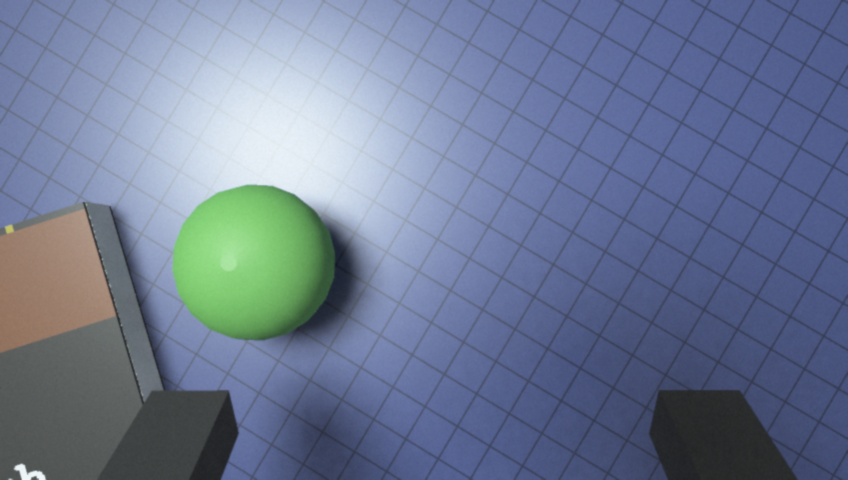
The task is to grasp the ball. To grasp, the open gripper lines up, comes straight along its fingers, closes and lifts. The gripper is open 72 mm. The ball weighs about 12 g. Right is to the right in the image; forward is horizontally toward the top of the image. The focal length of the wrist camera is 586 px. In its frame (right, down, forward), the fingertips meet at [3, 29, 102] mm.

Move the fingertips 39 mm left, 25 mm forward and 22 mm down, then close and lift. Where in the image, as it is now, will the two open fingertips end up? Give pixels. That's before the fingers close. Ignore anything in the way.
[92, 263] and [425, 260]

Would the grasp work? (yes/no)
yes

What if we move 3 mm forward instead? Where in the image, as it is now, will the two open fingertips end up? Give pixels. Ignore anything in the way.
[237, 387] and [649, 387]

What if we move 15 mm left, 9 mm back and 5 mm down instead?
[163, 448] and [556, 449]
